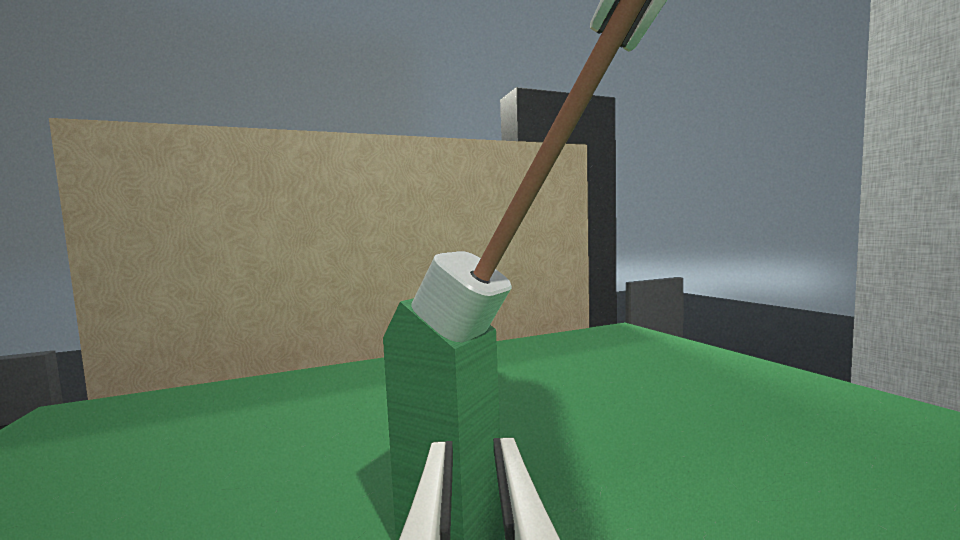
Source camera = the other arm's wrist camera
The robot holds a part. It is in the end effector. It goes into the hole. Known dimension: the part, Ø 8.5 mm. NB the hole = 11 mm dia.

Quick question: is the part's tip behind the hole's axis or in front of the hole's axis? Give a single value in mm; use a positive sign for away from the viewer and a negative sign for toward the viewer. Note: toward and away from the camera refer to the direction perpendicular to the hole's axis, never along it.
-0.7
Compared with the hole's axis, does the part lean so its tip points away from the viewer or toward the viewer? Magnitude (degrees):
0 degrees
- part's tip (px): (481, 275)
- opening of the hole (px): (480, 277)
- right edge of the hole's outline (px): (490, 282)
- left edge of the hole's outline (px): (470, 271)
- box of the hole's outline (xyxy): [470, 270, 490, 283]
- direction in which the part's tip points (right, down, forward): [-0.45, 0.82, 0.36]
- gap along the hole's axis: 1.2 mm
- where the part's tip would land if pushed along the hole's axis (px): (480, 277)
